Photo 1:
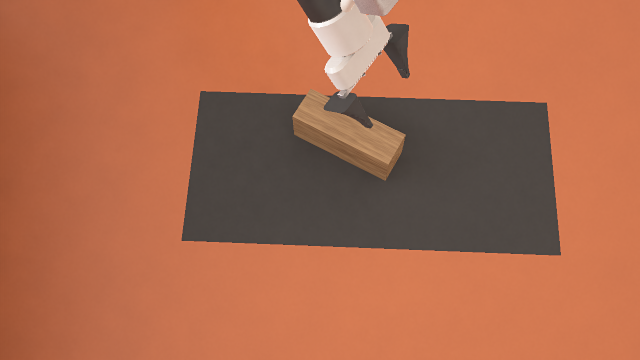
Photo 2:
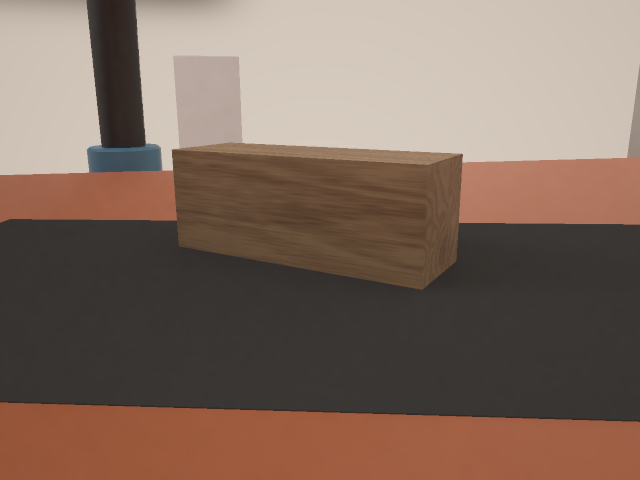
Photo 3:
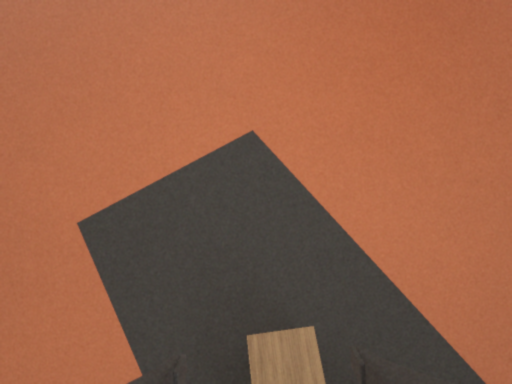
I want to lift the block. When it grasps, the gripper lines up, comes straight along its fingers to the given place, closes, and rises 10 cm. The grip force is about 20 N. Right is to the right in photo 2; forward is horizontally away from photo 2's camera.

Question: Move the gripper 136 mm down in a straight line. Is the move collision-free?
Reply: No
